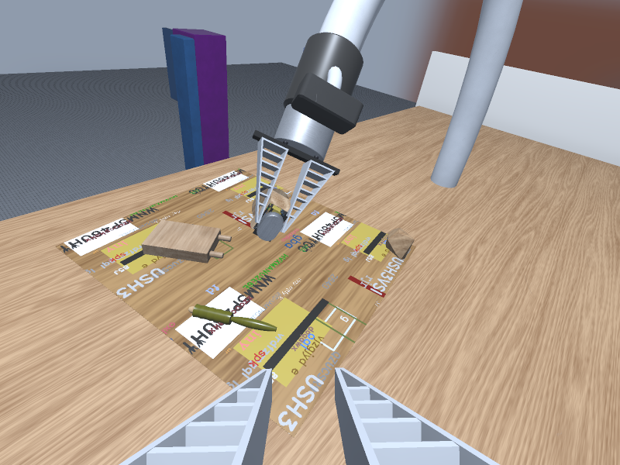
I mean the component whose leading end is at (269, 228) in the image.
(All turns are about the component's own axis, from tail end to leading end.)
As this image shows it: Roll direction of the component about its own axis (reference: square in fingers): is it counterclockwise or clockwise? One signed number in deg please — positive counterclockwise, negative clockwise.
-7
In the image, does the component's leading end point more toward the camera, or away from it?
Toward
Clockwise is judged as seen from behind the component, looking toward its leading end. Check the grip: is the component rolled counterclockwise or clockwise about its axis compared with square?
Counterclockwise
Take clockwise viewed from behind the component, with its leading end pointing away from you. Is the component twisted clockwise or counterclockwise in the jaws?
Counterclockwise
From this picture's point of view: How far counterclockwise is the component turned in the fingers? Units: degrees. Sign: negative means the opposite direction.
-7
